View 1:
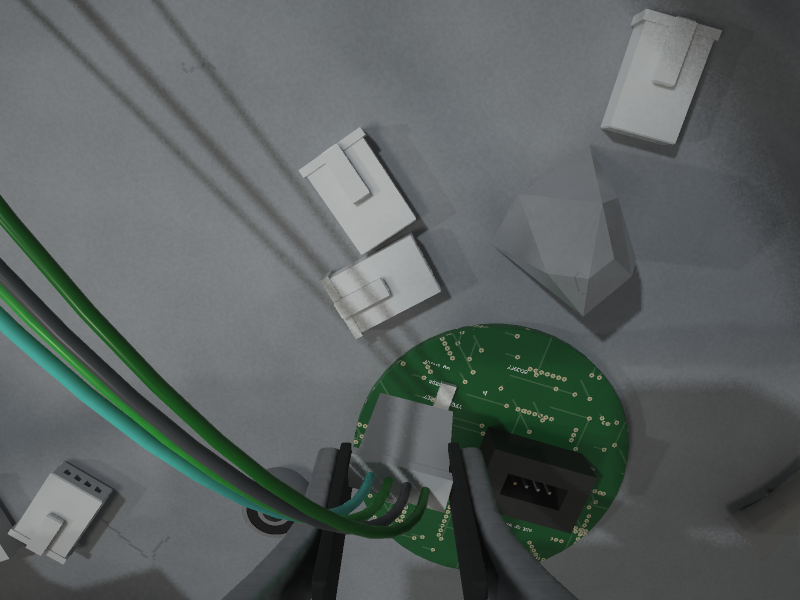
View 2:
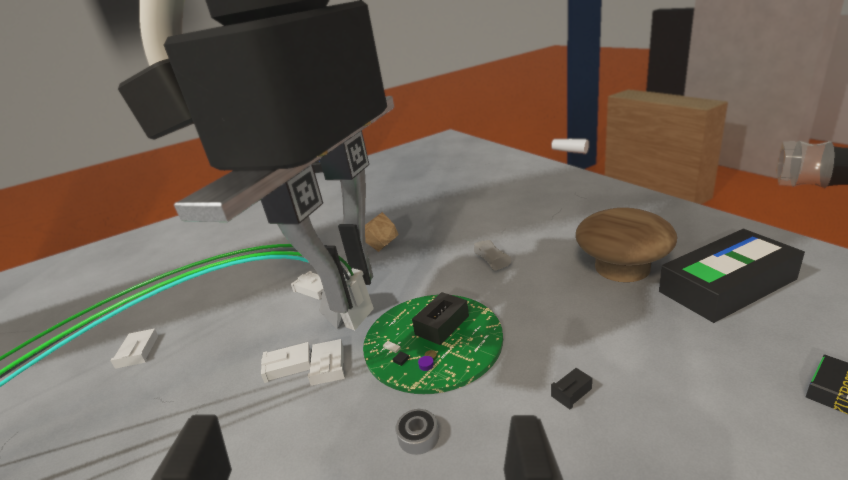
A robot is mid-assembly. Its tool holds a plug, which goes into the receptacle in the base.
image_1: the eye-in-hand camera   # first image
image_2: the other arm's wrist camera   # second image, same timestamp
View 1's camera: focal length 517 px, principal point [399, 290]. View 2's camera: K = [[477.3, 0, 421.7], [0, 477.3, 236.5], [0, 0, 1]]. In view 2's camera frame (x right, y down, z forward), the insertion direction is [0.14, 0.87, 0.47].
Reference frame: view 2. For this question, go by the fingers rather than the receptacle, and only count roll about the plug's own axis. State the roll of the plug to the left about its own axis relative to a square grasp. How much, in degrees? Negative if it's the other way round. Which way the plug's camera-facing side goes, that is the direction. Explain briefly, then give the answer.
Across its leading end, its midline runs from [350, 329] to [369, 307]
Square in the fingers, that would run from [353, 330] to [366, 307]
So it's rolled about 12° to the left
Answer: 12
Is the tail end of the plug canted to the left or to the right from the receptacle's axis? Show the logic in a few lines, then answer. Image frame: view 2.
Leading end at [360, 318]
20 mm back along its center line: [348, 286]
If it were straight, that would be at [351, 283]
The difference has a component of 3.2 px to the left
At about 2.24 px/mm, that's 3.2 / 2.24 = 1.4 mm
Its tail end leans asin(1.4 / 20) = 4° that way, so its leading end points to the right
Answer: left
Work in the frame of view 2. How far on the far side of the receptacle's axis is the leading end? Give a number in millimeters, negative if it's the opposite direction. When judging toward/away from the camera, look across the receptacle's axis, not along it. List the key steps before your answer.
View 2: leading end at [360, 318], receptacle at [439, 309]
View 1: leading end at [413, 413], receptacle at [533, 492]
Let g be the gap along the axis, d the offset away from view 2's camera, and s the offset to the right in view 2
s ≈ -39.2 mm
In view 2 it looks 1.5 mm out along the axis: 0.8 g + 0.6 d + 0.06 s = 1.5
In view 1 it looks -16.7 mm across the axis (right is positive): 0.99 d + 0.13 s = -16.7
Solving: g = 13.6 mm, d = -11.7 mm
Answer: -11.7
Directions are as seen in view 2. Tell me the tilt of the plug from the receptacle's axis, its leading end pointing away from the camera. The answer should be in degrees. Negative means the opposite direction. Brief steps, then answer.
If it were straight, the plug would be seen about 54° from end-on
It's seen about 48° from end-on
Its tail end leans 54 - 48 = 6° nearer to the camera, so its leading end points further from the camera
Answer: 6
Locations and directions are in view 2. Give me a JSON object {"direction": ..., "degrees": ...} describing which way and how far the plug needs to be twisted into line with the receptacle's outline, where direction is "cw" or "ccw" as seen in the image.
{"direction": "cw", "degrees": 5}
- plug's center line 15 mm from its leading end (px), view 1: [404, 453]
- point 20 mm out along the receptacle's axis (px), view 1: [558, 554]
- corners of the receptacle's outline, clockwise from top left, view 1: [508, 473], [568, 490], [559, 510], [499, 494]
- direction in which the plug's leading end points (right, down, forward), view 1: [0.13, -0.24, 0.96]
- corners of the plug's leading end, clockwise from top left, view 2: [365, 306], [373, 309], [355, 331], [346, 327]
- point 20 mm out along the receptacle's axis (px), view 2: [434, 277]
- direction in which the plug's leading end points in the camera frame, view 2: [0.19, 0.80, 0.57]
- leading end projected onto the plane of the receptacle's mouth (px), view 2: [365, 340]
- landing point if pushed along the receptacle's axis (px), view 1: [412, 384]
